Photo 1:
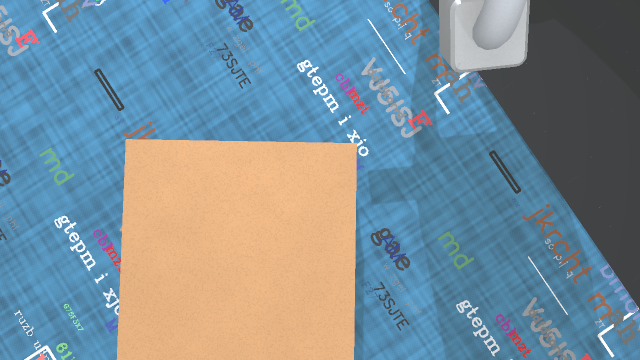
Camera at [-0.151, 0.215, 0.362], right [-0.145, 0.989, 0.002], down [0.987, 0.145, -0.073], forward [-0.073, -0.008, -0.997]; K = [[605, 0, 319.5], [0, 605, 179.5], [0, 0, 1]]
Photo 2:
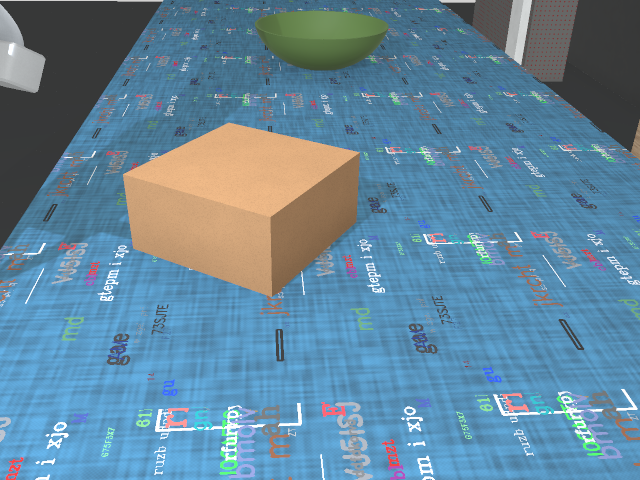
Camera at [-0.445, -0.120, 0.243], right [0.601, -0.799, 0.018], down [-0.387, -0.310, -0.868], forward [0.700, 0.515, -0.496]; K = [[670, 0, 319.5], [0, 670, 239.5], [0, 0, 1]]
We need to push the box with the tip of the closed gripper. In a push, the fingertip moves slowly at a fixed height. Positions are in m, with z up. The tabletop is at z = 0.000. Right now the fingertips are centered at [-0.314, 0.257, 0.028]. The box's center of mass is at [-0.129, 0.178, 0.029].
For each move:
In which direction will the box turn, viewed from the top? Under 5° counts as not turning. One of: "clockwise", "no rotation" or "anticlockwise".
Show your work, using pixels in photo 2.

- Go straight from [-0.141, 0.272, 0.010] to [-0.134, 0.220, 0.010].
Center of mass: [248, 199]
Path: [149, 193] to [202, 209]
The line of the push goes through the center of mass.
That leaves almost no lever to turn it.
Answer: no rotation
